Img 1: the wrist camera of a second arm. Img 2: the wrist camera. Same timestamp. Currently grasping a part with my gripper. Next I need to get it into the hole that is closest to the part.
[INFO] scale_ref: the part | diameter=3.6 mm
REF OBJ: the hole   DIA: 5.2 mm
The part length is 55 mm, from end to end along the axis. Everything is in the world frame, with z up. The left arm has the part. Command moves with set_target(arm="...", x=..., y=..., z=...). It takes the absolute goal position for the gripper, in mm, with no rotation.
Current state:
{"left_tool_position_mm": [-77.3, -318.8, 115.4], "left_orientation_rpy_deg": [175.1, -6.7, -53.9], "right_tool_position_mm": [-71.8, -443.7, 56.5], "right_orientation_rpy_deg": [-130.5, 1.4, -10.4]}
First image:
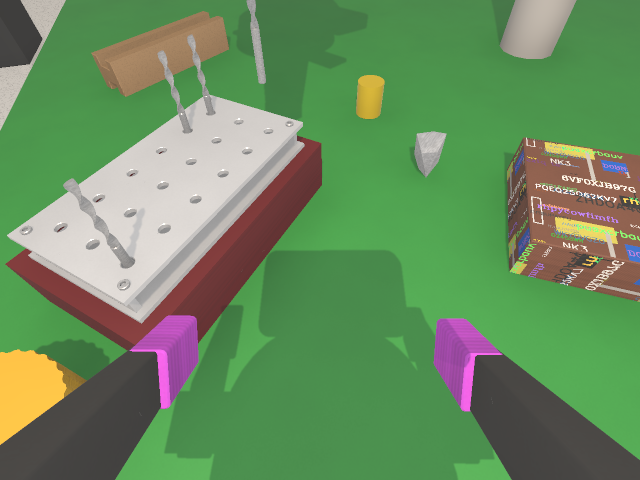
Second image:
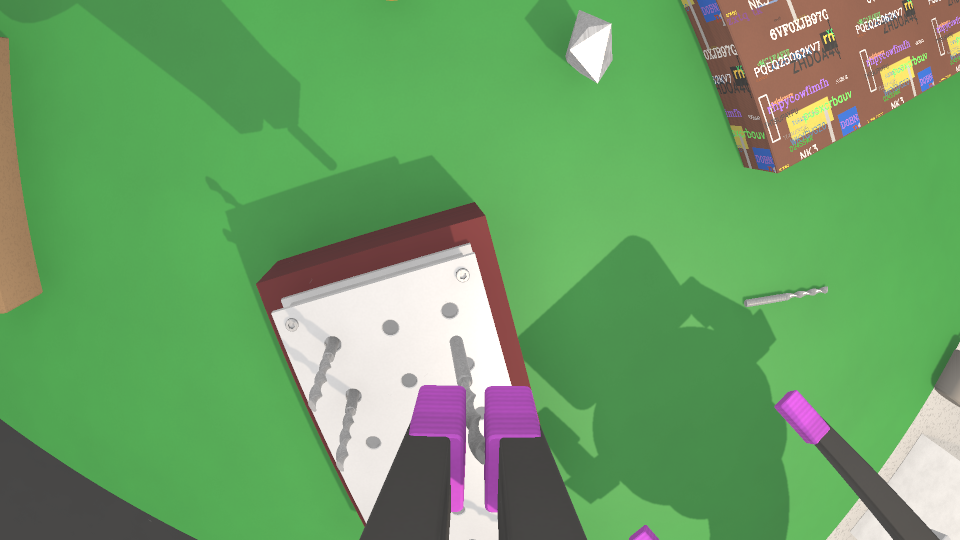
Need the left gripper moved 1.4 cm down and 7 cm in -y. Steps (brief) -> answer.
Now at [-77.3, -318.8, 115.4]
Move by [0.0, -70.0, -14.0]
x: -77.3 + 0.0 = -77.3
y: -318.8 - 70.0 = -388.8
z: 115.4 - 14.0 = 101.4
Answer: set_target(arm="left", x=-77.3, y=-388.8, z=101.4)
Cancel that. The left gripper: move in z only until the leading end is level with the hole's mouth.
set_target(arm="left", x=-77.3, y=-318.8, z=88.6)
